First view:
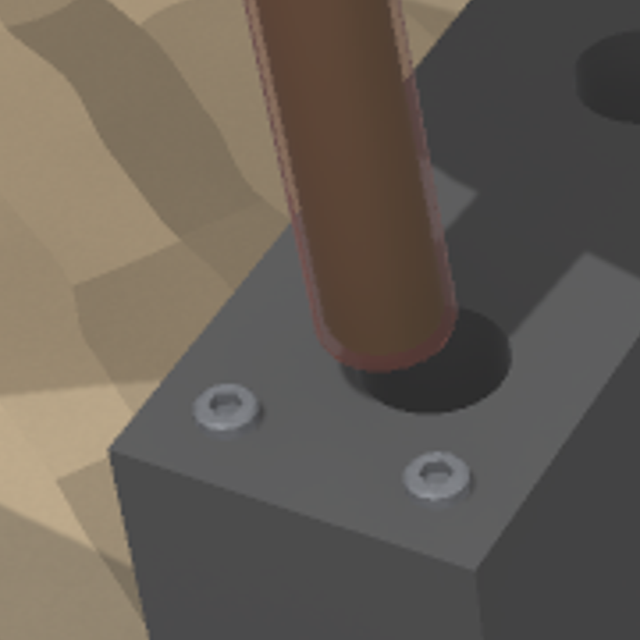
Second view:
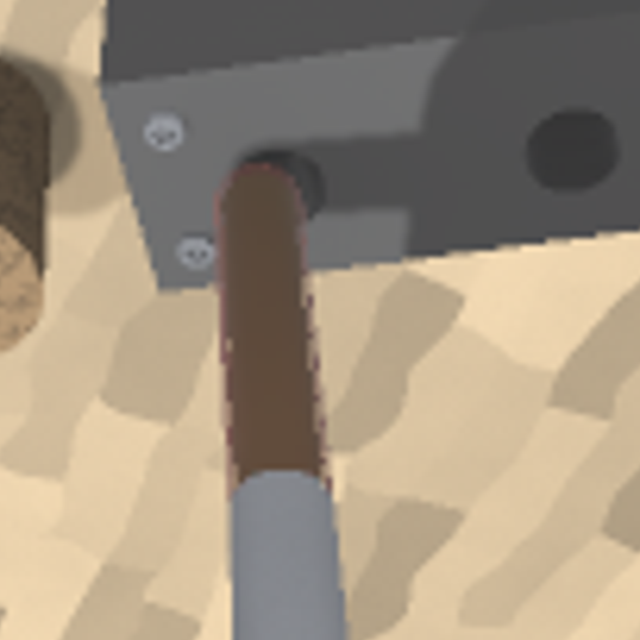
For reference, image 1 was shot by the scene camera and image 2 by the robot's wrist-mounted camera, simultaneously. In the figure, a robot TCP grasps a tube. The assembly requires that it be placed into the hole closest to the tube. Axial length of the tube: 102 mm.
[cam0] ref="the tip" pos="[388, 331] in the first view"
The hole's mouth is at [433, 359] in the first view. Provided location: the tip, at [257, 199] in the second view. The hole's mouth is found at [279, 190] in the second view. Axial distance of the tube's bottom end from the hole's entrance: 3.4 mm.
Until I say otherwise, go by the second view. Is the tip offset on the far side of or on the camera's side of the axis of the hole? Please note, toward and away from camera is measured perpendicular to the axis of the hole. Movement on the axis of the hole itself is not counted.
Camera's side
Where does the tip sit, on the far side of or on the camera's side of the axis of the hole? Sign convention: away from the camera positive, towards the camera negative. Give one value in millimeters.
-1.5
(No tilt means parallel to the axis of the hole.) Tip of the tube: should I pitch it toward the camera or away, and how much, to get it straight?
Toward, 7°
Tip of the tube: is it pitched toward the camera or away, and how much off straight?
Away, 7°
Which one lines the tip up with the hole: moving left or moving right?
Right
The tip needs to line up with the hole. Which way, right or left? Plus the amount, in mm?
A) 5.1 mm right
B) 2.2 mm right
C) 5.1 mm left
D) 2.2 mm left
B
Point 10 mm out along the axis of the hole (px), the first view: [419, 244]
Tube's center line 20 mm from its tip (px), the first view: [336, 69]
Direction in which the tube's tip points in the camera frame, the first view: [0.04, 0.73, 0.69]
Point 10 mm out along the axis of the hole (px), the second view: [279, 252]
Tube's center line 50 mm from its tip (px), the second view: [281, 509]
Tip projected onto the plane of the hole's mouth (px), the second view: [258, 178]
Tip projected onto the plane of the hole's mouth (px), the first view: [394, 369]
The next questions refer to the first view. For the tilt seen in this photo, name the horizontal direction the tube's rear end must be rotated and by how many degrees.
Right, 3°
